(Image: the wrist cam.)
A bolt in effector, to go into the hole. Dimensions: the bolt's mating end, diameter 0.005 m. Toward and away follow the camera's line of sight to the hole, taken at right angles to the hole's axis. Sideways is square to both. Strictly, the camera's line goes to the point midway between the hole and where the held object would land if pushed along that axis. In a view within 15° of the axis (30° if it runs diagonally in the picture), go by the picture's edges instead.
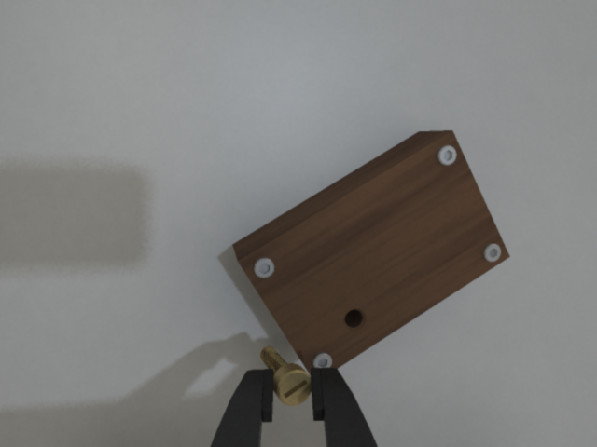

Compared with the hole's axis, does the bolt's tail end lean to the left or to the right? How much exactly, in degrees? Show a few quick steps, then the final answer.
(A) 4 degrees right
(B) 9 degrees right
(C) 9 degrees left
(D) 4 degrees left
Tip at [267, 353]
20 mm back along its center line: [290, 381]
If it were straight, that would be at [278, 387]
The difference has a component of 12.5 px to the right
At about 3.93 px/mm, that's 12.5 / 3.93 = 3.2 mm
Its tail end leans asin(3.2 / 20) = 9° that way, so its tip points to the left
Answer: B
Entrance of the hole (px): [354, 319]
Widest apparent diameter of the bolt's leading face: 16 px
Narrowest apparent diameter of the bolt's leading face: 14 px
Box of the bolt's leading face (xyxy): [260, 345, 275, 361]
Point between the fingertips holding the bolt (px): [292, 373]
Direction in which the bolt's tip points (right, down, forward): [-0.35, -0.11, 0.93]
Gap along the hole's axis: 1.8 mm
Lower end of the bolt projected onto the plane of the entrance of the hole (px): [267, 351]
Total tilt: 9 degrees
